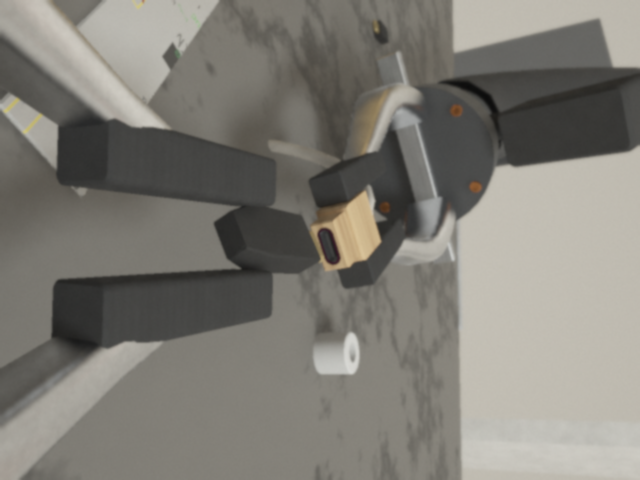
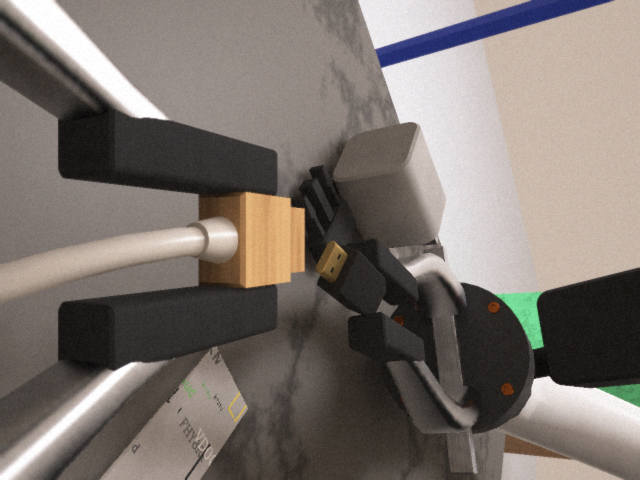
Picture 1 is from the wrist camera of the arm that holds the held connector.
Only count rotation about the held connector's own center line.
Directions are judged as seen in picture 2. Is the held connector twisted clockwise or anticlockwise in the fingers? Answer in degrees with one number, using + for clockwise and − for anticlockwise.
30

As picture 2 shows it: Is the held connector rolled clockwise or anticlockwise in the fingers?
Clockwise

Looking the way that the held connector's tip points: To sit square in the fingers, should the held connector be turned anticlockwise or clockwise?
Clockwise

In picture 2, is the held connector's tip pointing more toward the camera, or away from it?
Toward

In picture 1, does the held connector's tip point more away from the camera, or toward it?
Away
